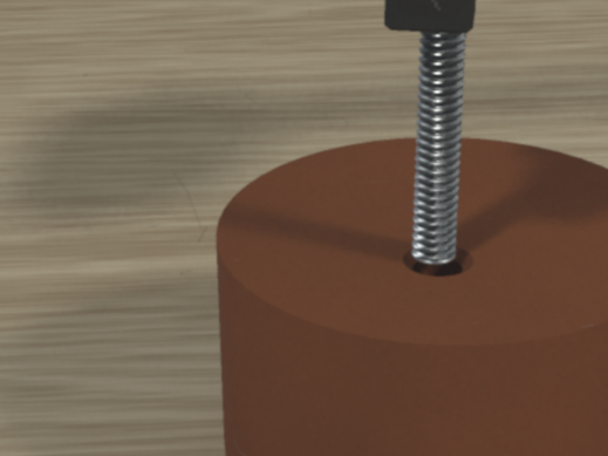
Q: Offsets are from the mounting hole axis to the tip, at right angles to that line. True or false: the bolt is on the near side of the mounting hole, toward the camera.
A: False

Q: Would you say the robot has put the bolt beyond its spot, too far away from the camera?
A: Yes
